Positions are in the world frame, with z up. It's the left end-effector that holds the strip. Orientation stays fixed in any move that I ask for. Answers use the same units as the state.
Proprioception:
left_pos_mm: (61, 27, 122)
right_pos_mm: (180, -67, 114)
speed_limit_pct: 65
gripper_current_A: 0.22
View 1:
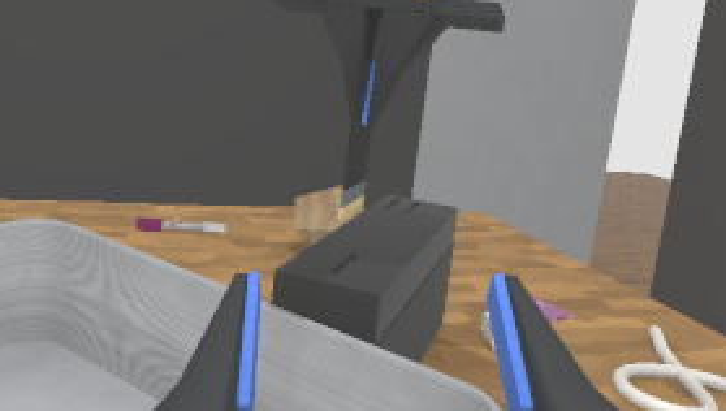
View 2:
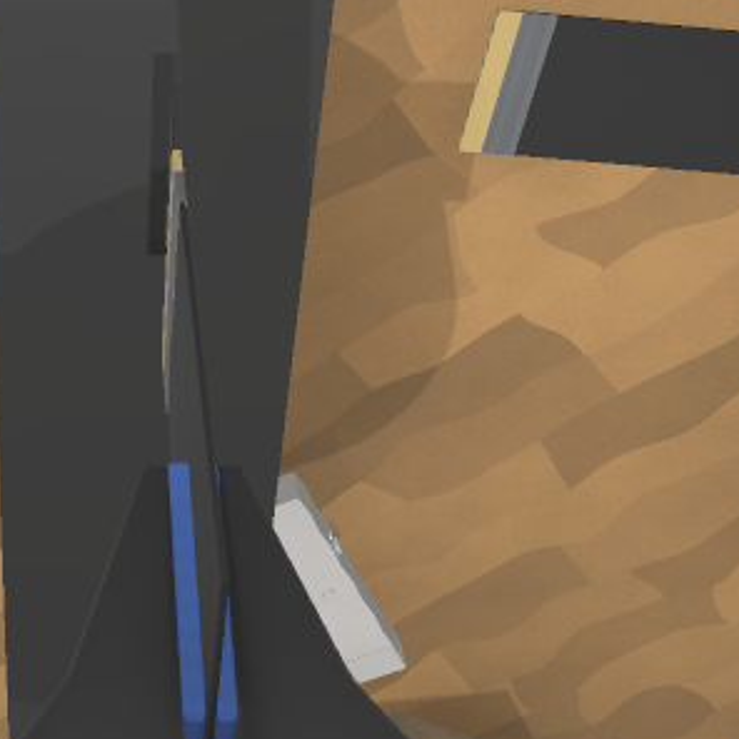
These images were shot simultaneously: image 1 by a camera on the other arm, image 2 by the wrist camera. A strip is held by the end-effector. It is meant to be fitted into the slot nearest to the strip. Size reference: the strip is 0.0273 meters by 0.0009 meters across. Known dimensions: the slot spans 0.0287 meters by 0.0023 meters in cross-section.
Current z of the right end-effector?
114
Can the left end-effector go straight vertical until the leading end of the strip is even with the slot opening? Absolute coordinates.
(61, 27, 101)
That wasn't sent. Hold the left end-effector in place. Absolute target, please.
(61, 27, 122)
